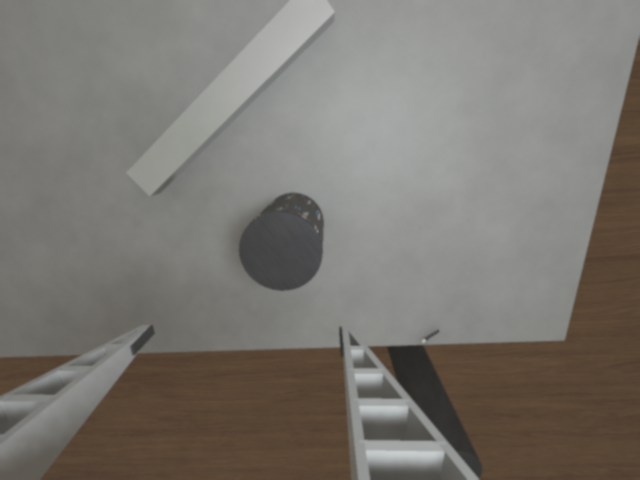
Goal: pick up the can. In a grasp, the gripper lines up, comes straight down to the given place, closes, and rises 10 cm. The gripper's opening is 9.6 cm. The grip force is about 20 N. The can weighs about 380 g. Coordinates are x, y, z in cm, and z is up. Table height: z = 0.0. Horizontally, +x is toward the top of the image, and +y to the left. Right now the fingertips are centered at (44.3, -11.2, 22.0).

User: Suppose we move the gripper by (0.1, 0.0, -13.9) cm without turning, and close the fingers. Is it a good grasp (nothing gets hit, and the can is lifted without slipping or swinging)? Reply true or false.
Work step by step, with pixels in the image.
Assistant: Open fingertips: (235, 242) and (333, 242)
Their height above the table: 8.1 cm
Way in: clear.
The fingers overlap it by 2.9 cm from their tips.
Width at the pads: 7.3 cm
Once gripped, the pads press on it head-on.
Weight: about 380 g
Center of mass: (288, 235), 0.1 cm horizontally from the middle of where it's gripped
The pads can hold that.
Answer: true

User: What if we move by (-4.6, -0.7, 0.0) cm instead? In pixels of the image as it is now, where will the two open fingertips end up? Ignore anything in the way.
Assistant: (180, 398) and (349, 400)

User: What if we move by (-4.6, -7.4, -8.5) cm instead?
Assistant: (307, 316) and (421, 316)

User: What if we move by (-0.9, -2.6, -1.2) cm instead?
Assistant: (213, 329) and (383, 330)

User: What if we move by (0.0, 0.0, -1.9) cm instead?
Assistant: (173, 308) and (337, 309)
